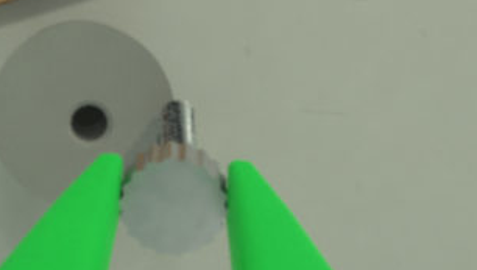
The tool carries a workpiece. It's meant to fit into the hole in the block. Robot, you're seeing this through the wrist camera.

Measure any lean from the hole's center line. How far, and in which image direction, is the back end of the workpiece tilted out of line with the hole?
8° to the left
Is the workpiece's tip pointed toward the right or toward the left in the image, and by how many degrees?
Toward the right, 8°
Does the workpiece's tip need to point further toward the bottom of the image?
Yes
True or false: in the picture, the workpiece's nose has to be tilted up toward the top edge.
False
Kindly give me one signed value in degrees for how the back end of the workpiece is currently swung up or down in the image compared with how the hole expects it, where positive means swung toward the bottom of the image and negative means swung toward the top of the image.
+14°
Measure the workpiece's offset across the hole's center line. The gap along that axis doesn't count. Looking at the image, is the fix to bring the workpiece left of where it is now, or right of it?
The fix is to bring it left.
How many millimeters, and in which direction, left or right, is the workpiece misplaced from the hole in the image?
19.8 mm, right
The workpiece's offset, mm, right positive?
19.8 mm
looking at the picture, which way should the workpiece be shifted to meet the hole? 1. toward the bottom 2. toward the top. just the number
1
